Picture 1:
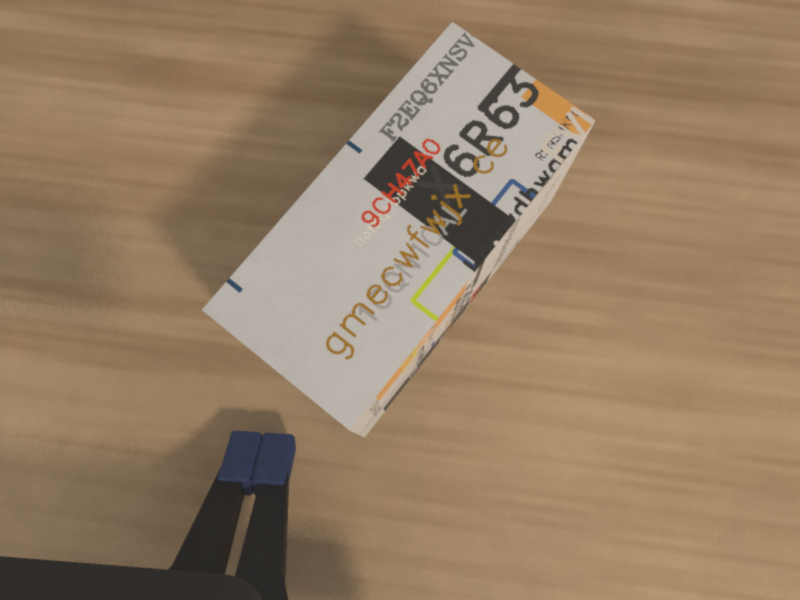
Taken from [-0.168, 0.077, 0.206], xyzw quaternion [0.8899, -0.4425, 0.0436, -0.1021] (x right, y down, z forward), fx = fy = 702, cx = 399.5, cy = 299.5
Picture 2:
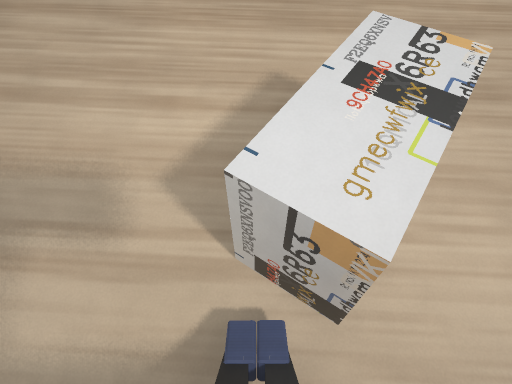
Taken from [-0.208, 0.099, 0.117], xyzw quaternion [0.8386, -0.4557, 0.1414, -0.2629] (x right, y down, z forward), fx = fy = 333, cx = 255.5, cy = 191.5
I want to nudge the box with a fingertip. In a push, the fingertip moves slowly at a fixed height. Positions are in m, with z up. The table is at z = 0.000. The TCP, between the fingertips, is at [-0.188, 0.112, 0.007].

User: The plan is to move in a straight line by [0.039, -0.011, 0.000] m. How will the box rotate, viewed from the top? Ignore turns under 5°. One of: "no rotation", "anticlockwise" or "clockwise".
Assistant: anticlockwise

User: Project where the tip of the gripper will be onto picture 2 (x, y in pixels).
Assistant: [342, 251]

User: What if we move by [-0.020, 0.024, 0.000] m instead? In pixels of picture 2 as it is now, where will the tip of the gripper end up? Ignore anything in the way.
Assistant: [155, 341]
